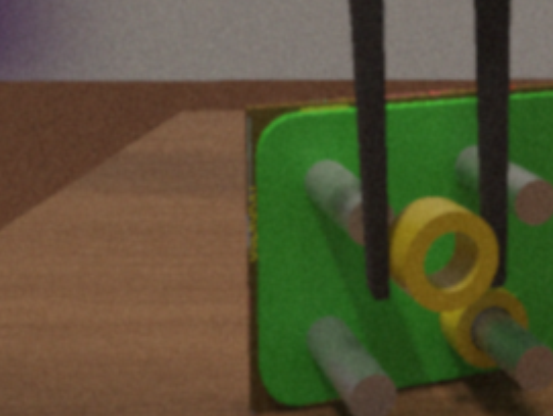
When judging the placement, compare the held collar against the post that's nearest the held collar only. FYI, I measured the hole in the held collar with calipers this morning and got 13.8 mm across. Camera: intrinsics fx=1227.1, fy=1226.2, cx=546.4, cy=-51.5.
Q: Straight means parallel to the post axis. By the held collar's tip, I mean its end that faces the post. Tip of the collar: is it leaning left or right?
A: Left.

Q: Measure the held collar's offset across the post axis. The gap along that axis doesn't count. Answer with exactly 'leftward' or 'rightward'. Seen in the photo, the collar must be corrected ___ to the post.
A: leftward

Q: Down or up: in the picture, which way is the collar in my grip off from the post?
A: up
